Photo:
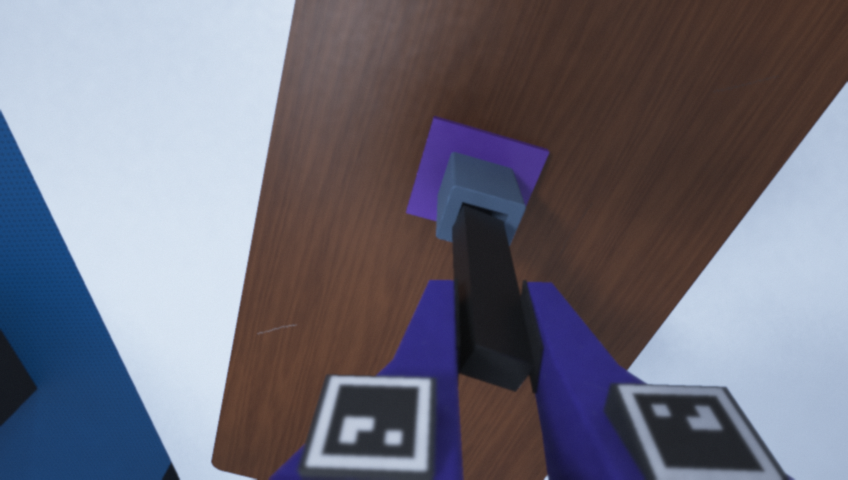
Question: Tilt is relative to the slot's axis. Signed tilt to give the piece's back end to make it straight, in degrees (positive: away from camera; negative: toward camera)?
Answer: -2°
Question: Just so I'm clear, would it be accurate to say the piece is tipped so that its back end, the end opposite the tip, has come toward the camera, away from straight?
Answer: No
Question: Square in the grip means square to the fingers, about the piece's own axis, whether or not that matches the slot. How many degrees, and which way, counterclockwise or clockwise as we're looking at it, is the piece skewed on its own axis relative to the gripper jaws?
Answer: 23 degrees clockwise
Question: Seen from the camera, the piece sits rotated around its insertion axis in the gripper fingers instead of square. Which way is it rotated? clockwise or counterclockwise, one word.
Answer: clockwise
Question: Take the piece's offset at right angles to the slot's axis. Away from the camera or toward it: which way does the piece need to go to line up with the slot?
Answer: away
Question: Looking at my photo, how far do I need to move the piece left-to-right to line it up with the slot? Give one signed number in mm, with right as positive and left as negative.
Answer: +1 mm
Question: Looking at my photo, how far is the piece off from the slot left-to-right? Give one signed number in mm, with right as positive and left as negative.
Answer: -1 mm
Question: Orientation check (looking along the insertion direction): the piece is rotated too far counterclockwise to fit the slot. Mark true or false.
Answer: False
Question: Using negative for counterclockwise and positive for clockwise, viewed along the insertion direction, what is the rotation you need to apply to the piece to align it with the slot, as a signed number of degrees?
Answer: -7°
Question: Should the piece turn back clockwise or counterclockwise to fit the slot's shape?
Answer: counterclockwise
